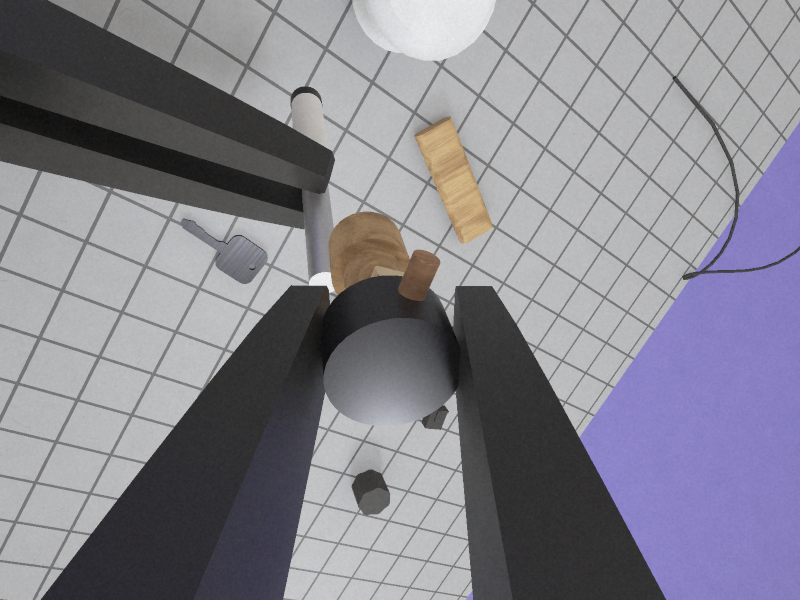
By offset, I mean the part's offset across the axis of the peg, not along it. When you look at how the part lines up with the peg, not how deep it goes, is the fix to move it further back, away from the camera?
Yes
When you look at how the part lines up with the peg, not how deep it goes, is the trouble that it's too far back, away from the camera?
No
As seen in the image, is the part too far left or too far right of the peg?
Too far right
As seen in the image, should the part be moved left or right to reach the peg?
Left
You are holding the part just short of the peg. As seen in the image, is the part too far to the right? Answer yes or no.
Yes
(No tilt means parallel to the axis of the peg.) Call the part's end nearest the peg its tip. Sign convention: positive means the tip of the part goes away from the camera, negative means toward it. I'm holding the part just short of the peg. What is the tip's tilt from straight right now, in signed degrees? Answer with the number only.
17
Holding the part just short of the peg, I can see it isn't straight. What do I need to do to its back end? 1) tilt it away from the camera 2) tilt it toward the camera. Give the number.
1
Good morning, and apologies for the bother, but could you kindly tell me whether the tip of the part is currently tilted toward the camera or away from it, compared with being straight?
Away
